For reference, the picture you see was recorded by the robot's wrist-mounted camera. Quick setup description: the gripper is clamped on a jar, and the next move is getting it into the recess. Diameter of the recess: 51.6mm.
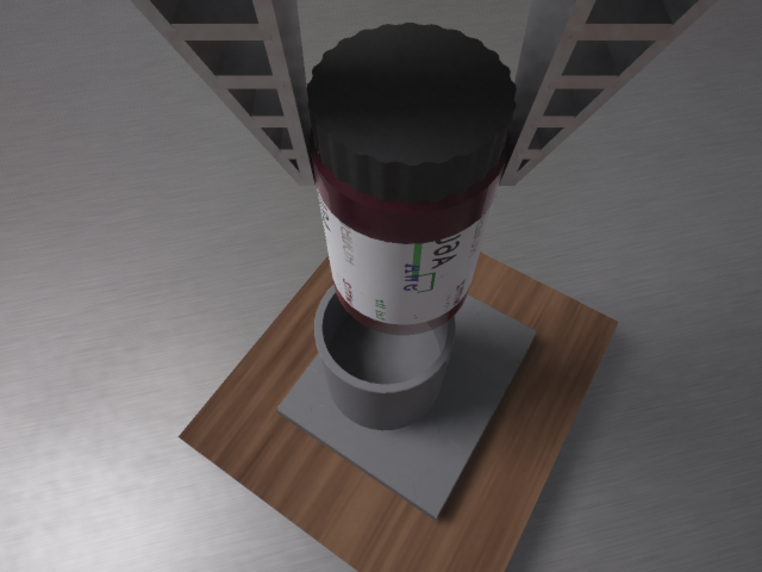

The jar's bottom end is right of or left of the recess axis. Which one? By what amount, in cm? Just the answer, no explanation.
Right, 0.56 cm

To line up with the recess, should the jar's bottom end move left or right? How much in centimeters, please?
Left, 0.56 cm

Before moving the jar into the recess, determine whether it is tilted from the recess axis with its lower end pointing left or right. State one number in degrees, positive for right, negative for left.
0

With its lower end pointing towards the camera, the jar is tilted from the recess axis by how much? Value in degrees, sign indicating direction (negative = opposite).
0

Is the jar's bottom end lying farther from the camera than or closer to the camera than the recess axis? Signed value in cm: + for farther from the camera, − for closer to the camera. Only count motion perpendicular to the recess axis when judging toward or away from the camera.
0.33

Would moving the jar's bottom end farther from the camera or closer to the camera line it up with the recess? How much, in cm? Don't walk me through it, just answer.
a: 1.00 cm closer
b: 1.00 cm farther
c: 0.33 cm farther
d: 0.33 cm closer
d

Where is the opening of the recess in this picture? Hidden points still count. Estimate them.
(384, 323)

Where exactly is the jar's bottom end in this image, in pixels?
(401, 275)

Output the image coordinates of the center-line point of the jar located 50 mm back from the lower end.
(406, 181)

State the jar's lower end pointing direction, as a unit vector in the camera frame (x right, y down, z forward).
[0.01, 0.50, 0.87]

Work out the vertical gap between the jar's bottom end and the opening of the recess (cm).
3.36 cm

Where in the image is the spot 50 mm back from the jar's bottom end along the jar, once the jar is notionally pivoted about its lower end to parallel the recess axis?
(407, 181)

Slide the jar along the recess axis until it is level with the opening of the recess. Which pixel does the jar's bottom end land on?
(398, 317)
